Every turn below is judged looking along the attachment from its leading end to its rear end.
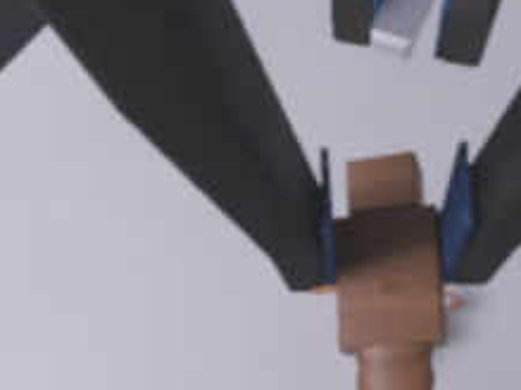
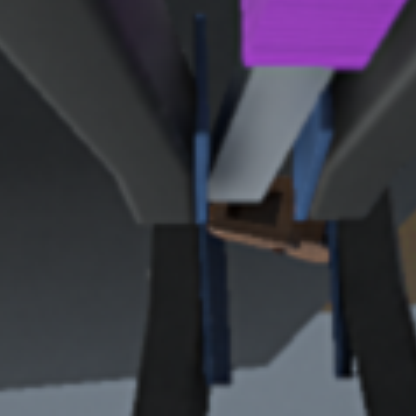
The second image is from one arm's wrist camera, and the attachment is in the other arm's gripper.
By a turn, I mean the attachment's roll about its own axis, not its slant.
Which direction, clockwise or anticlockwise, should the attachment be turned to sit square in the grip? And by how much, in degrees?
anticlockwise, 14 deg
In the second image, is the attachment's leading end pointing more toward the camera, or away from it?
toward
